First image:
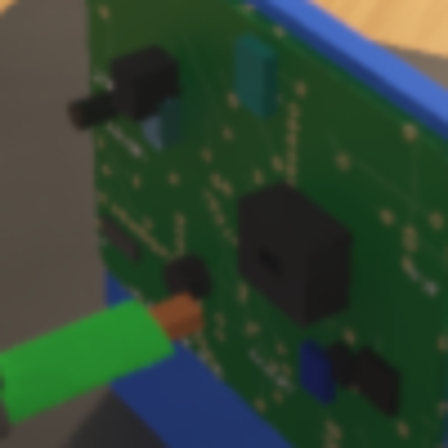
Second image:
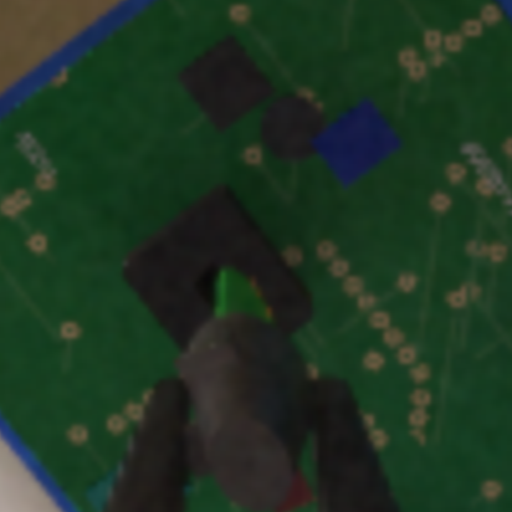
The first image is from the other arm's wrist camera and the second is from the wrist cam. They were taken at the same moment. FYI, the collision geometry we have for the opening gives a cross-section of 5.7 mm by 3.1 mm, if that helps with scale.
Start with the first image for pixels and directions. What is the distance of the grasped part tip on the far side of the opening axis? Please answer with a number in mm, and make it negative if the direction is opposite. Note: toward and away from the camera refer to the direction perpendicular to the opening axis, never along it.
3.2
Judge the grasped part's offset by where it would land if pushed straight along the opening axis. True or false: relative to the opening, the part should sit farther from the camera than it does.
False
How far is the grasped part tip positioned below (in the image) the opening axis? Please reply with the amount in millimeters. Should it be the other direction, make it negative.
1.8
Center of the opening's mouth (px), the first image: [270, 262]
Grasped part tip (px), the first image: [193, 309]
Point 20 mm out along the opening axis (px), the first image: [145, 313]
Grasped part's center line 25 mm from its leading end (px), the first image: [31, 377]
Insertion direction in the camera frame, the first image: [0.85, -0.34, 0.41]
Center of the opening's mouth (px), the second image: [217, 292]
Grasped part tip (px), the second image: [250, 305]
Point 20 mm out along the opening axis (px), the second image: [211, 338]
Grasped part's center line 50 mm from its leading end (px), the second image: [250, 453]
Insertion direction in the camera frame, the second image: [0.01, -0.15, 0.99]
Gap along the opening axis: 11.8 mm
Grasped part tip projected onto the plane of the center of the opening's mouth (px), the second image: [252, 280]
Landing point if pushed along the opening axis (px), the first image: [265, 279]
